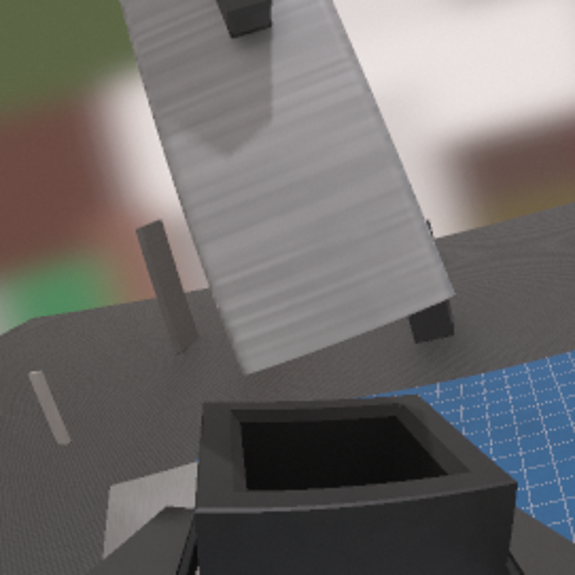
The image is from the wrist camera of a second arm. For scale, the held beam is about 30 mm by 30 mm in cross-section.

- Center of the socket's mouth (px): [334, 441]
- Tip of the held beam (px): [350, 325]
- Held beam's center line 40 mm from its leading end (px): [259, 89]
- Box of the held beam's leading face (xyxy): [239, 284, 457, 377]
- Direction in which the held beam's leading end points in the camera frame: [0.36, 0.91, -0.19]
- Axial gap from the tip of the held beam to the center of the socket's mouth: 22.2 mm
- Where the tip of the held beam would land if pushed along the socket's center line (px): [347, 457]
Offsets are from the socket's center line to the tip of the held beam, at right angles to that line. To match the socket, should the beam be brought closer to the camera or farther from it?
Farther
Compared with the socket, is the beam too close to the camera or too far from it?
Too close
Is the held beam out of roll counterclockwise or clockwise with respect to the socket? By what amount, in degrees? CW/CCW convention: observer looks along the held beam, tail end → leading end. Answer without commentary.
Clockwise, 12°
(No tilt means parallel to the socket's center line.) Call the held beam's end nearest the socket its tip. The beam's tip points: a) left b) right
b
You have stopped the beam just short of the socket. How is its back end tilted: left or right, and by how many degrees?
Left, 22°
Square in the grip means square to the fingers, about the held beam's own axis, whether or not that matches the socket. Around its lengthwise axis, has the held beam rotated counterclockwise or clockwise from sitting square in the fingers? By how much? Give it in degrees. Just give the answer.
Clockwise, 10°
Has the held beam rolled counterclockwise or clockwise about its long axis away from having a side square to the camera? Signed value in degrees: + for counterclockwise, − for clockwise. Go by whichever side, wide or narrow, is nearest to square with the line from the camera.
-3
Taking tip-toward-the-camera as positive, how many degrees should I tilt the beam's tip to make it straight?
-6 degrees
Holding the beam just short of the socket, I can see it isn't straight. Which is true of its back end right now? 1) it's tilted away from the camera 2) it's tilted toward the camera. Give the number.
1
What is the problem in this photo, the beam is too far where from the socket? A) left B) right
B
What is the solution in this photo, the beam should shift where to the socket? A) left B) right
A
